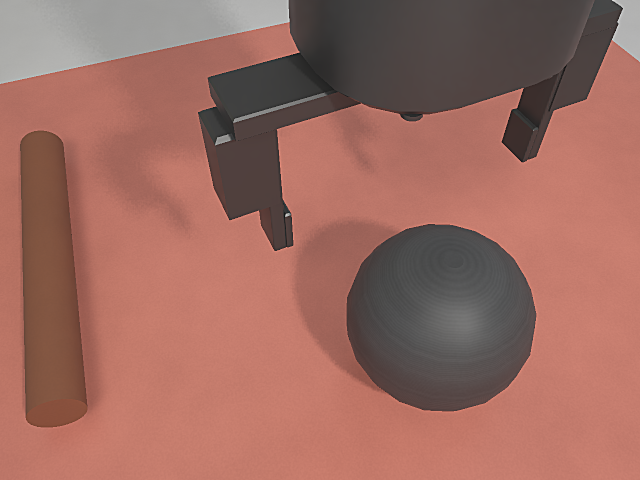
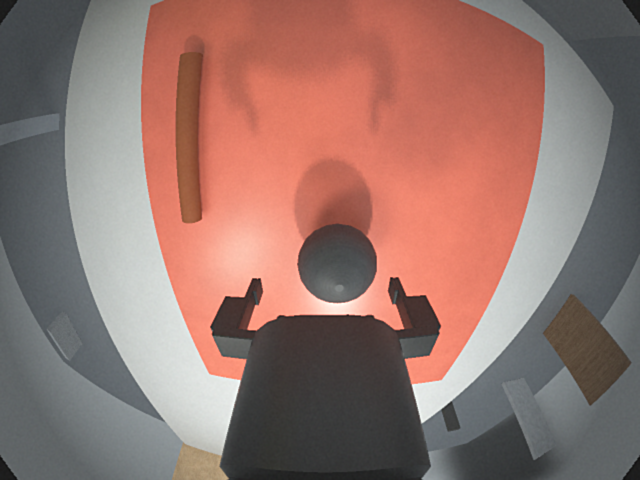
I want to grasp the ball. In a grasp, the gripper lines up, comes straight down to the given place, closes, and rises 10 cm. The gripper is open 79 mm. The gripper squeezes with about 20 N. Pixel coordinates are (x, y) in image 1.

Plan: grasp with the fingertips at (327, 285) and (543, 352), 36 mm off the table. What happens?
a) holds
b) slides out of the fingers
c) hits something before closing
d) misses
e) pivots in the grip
a
